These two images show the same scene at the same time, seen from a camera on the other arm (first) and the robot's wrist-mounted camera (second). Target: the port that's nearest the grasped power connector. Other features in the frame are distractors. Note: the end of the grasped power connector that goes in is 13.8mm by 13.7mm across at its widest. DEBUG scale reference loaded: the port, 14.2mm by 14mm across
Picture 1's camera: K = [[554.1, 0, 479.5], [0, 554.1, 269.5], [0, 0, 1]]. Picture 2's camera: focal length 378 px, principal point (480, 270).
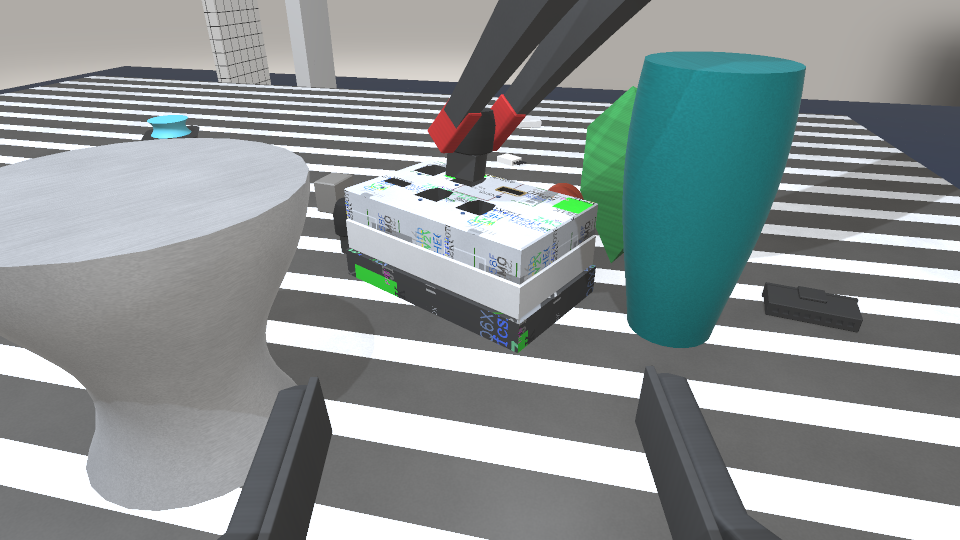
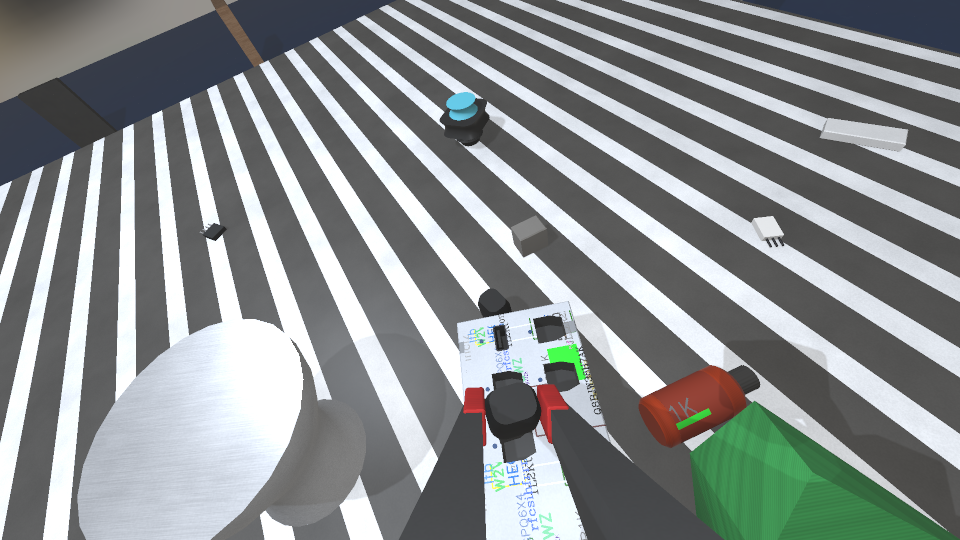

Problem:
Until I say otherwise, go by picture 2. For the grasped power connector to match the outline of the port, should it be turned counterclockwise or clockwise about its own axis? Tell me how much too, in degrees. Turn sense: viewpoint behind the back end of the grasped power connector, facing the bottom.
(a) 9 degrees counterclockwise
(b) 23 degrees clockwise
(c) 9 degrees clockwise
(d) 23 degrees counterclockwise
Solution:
c
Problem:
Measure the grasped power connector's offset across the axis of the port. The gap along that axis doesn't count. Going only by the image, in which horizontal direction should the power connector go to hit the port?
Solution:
Rightward
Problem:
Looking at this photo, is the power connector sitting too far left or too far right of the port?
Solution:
It's sitting too far left.
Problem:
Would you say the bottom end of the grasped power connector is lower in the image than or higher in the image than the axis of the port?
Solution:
Higher
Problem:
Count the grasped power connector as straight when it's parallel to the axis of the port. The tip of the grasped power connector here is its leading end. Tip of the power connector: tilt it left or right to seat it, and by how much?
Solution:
Right by 8°
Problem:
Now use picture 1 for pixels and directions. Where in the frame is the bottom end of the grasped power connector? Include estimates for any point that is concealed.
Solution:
(467, 176)
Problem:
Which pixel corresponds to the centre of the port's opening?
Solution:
(477, 206)
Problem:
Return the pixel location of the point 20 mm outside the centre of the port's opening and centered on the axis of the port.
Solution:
(477, 162)
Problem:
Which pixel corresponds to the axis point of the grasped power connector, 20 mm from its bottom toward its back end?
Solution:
(472, 129)
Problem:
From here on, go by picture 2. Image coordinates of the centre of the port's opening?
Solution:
(517, 442)
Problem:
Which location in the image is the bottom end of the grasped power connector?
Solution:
(511, 421)
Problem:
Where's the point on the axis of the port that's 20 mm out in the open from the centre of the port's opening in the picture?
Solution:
(511, 432)
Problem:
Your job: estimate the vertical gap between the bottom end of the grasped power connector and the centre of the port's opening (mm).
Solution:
12.6 mm
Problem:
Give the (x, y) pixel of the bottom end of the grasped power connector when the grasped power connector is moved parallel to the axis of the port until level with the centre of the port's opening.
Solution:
(515, 428)
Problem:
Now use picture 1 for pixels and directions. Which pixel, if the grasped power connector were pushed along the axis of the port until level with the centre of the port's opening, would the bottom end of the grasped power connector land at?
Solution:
(467, 203)
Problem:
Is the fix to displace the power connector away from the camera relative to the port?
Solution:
No
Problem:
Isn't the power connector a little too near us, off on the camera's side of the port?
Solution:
No
